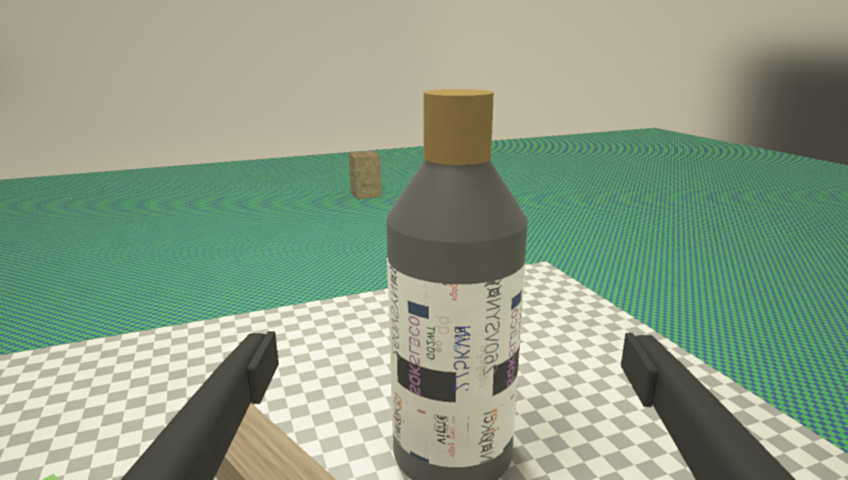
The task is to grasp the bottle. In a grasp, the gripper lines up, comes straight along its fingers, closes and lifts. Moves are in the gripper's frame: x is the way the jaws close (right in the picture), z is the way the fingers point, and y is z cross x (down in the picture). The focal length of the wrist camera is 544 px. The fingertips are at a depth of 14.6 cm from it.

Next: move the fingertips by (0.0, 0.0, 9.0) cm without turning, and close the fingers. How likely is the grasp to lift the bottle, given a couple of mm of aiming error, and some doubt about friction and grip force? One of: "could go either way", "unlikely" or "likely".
could go either way

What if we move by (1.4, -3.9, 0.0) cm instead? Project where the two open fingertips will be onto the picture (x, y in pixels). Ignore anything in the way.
(318, 210) and (699, 210)

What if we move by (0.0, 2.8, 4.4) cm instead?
(318, 349) and (572, 350)

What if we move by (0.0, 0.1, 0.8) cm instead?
(285, 334) and (613, 336)
